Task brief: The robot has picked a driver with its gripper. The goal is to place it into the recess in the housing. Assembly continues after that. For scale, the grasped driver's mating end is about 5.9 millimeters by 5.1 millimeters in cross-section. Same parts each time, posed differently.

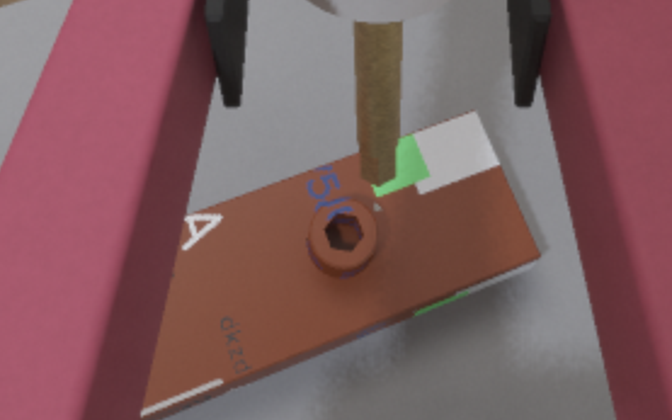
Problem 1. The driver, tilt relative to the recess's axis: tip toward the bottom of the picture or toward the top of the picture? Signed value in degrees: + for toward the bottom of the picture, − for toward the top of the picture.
7.4
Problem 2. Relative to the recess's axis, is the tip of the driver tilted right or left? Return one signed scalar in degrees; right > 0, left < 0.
4.9
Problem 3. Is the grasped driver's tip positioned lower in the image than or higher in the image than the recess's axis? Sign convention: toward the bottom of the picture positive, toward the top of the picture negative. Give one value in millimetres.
-1.5
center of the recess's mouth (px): (344, 232)

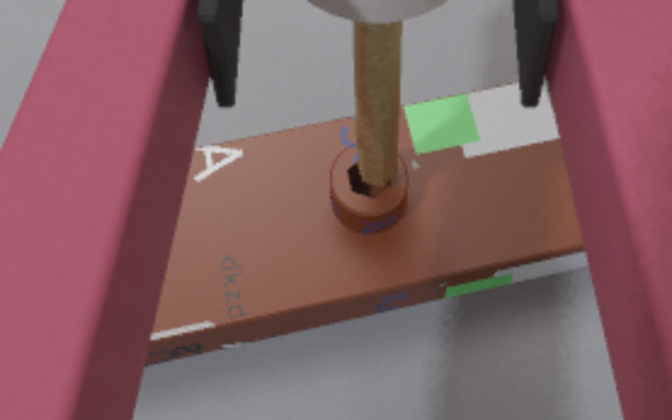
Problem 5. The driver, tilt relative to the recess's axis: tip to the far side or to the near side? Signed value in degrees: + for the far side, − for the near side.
0.0
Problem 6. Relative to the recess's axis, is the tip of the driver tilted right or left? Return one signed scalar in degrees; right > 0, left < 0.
0.0
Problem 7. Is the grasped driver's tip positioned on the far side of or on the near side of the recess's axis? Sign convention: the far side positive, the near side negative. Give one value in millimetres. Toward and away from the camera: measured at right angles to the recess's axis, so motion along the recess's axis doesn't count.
0.2
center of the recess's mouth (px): (368, 176)

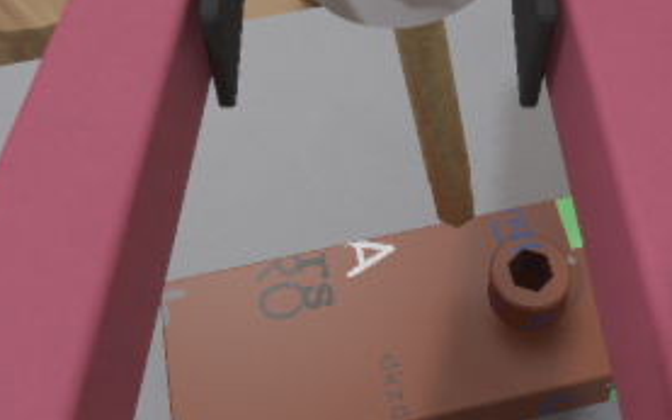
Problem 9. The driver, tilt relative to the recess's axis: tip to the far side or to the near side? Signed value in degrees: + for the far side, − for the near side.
2.2
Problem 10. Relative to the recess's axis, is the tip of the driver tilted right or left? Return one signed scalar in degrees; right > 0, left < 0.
6.6
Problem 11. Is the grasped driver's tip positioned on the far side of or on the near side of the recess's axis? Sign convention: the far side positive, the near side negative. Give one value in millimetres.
3.0
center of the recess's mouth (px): (530, 270)

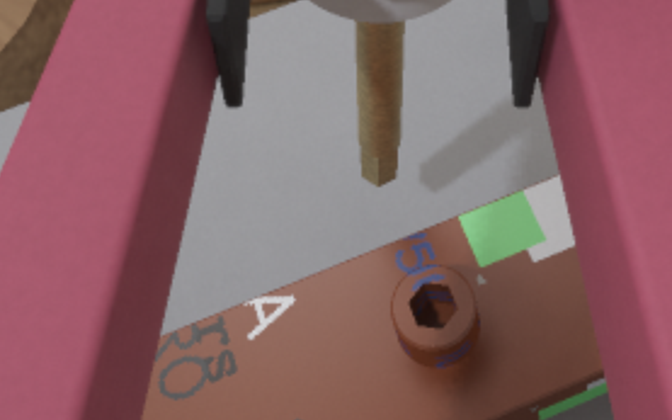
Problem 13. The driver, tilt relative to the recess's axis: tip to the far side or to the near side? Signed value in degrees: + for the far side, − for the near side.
3.7
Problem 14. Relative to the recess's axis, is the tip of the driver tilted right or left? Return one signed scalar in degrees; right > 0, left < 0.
-6.7
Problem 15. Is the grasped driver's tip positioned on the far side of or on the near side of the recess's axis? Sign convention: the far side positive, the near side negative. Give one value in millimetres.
20.8
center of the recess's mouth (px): (432, 305)

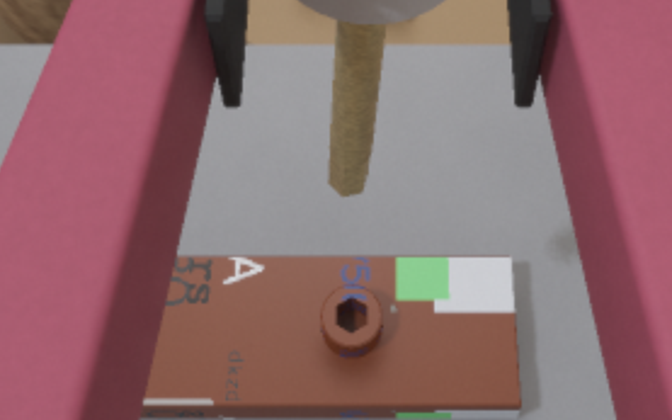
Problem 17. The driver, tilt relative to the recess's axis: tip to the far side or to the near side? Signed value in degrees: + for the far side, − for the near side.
-1.9
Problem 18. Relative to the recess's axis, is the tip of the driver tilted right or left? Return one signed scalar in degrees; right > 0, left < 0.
-3.3
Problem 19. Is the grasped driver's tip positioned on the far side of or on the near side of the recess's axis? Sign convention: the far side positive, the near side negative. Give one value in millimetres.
-1.3
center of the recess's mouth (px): (351, 315)

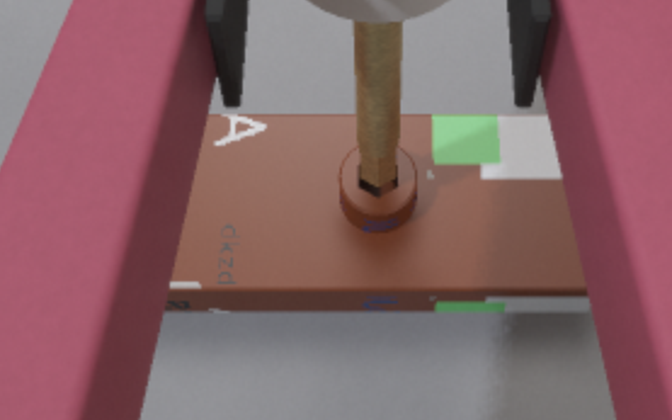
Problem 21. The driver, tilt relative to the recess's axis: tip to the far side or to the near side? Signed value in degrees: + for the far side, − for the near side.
0.0
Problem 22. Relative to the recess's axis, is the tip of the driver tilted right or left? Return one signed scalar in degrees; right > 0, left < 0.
0.0
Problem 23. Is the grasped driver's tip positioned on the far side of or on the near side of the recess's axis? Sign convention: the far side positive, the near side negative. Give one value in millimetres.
0.0
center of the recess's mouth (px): (378, 176)

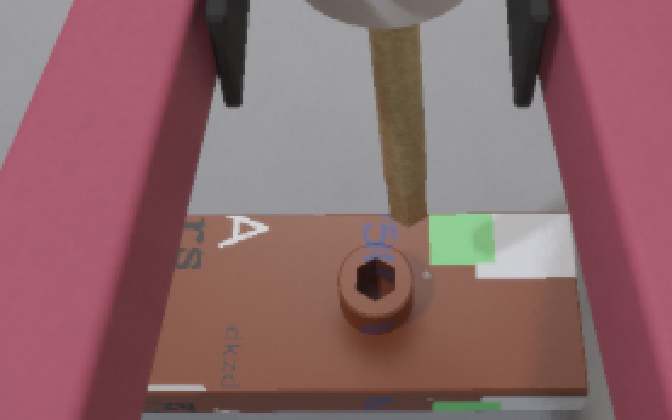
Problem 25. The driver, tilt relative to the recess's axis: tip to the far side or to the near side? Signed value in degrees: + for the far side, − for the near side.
-3.0
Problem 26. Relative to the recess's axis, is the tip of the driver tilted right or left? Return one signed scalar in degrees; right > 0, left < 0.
2.0
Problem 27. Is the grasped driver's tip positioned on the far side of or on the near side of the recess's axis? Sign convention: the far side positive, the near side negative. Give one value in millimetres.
2.7
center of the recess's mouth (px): (375, 279)

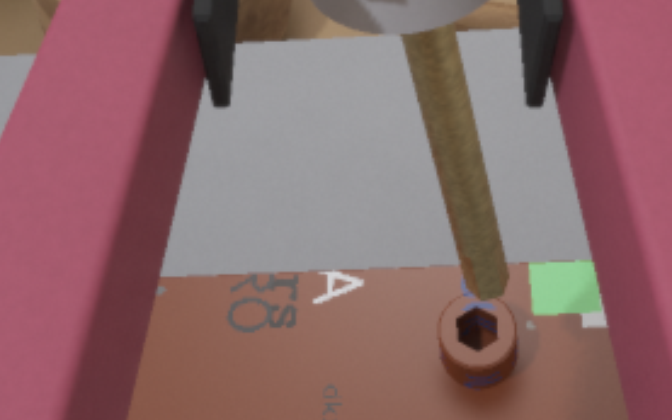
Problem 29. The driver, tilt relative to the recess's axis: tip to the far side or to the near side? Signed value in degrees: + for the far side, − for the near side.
-7.0
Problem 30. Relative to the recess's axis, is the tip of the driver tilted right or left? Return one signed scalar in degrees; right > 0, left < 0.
5.4
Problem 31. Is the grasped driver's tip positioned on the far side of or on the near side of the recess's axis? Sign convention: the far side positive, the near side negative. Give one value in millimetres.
-2.6
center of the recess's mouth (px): (477, 328)
